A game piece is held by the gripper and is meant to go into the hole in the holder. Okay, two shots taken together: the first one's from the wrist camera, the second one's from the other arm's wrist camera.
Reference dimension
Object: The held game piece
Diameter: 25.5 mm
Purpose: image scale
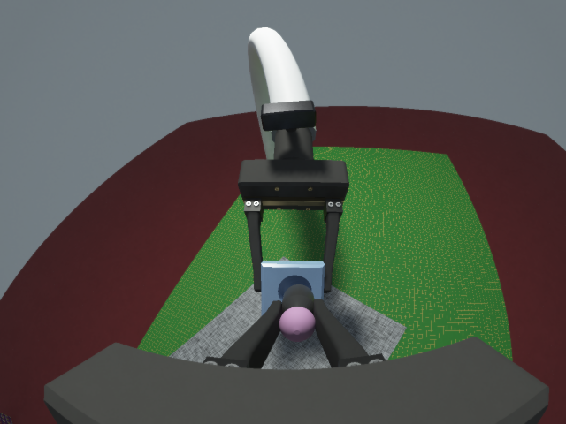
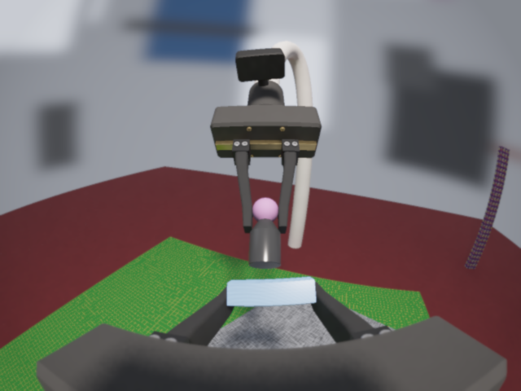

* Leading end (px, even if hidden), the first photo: (298, 298)
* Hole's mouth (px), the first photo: (294, 291)
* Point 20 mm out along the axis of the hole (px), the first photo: (295, 298)
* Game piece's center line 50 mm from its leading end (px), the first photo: (297, 325)
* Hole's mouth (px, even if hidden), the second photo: (268, 283)
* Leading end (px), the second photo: (264, 265)
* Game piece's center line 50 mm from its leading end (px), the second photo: (265, 209)
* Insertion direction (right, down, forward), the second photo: [0.02, 0.86, -0.51]
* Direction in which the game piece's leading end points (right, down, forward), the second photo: [-0.02, 0.85, -0.53]
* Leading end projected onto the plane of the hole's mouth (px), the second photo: (265, 283)
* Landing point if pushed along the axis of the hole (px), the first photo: (298, 293)
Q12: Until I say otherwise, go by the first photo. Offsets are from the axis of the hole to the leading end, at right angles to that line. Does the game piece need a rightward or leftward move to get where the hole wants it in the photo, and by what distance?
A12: Leftward, 2.9 mm
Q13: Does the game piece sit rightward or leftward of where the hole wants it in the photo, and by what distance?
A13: Rightward, 2.9 mm
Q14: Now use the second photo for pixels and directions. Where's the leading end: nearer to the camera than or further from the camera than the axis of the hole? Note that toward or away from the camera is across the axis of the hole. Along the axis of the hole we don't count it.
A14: Further
